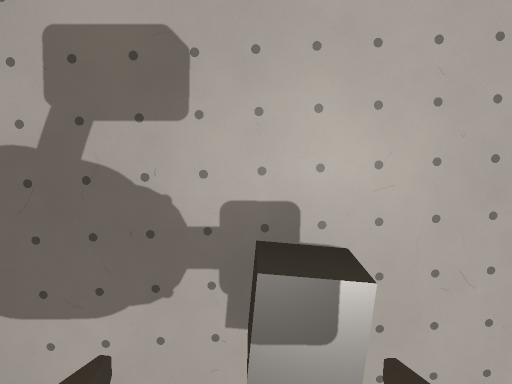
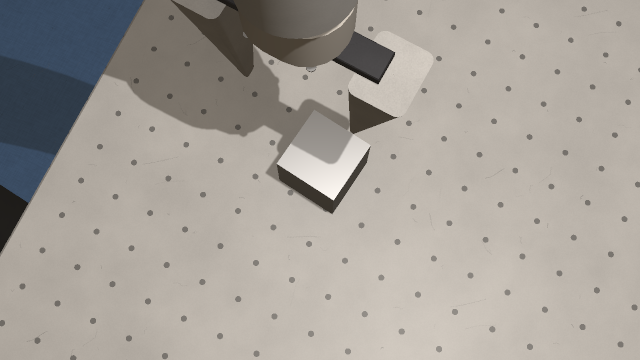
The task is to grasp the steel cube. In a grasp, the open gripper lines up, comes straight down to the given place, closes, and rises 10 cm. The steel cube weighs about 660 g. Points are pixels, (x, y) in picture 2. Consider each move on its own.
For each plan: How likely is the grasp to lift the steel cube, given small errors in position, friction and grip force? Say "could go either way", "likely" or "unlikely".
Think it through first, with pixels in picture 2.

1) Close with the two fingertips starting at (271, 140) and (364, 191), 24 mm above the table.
Way in: clear.
The fingers overlap it by 20 mm from their tips.
Width at the pads: 44 mm
Once gripped, the pads press on it head-on.
Weight: about 660 g
Center of mass: (323, 163), 4 mm horizontally from the middle of where it's gripped
The pads can hold that.
Answer: likely

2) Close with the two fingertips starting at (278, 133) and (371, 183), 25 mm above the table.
Way in: clear.
The fingers overlap it by 19 mm from their tips.
Width at the pads: 44 mm
Once gripped, the pads press on it head-on.
Weight: about 660 g
Center of mass: (323, 163), 3 mm horizontally from the middle of where it's gripped
The pads can hold that.
Answer: likely
